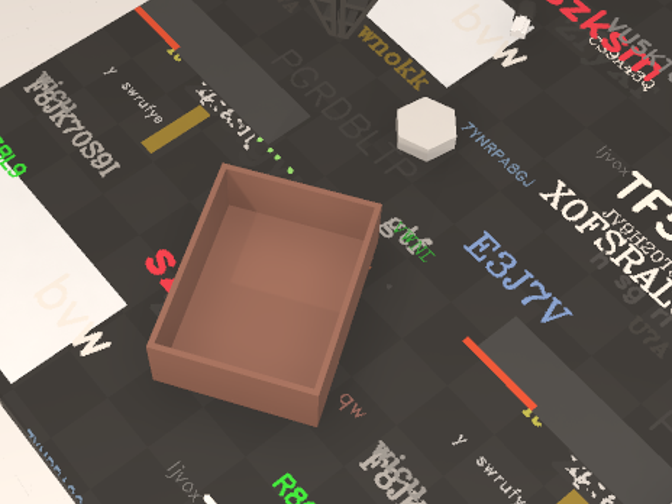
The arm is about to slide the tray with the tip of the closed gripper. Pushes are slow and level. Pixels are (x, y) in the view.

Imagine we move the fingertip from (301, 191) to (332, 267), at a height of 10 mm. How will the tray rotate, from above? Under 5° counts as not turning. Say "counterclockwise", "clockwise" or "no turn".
clockwise
